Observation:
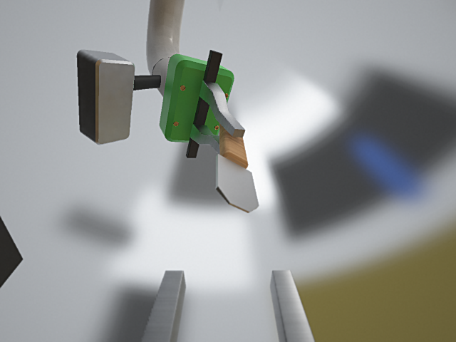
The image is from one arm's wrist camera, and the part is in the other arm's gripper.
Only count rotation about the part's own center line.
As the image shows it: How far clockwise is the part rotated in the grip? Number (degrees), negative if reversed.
16.3
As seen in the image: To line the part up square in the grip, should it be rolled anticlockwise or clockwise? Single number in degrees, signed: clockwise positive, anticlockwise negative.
-16.3
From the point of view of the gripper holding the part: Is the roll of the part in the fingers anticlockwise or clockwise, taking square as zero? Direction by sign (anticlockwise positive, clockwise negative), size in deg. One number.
16.3
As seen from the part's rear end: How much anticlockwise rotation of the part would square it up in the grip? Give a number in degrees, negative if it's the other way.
-16.3
